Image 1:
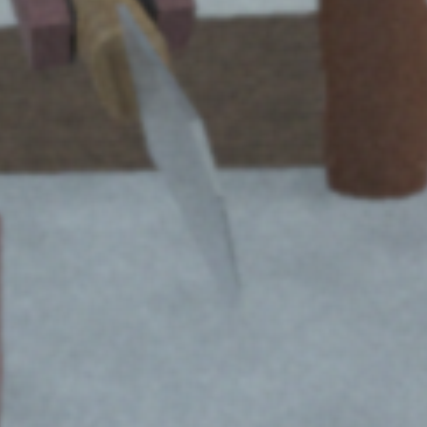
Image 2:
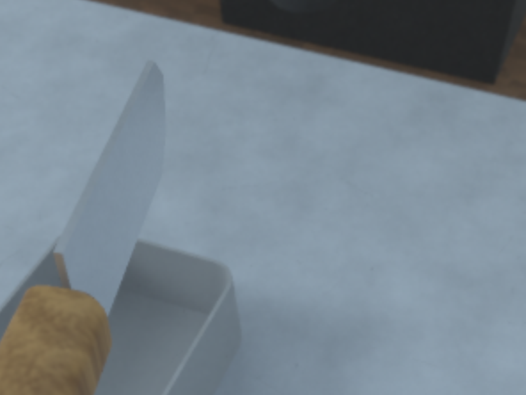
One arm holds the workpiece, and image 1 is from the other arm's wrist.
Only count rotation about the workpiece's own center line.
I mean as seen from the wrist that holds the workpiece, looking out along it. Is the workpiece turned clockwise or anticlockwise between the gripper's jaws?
clockwise
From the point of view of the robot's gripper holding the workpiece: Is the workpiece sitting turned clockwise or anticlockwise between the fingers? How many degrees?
clockwise, 9°
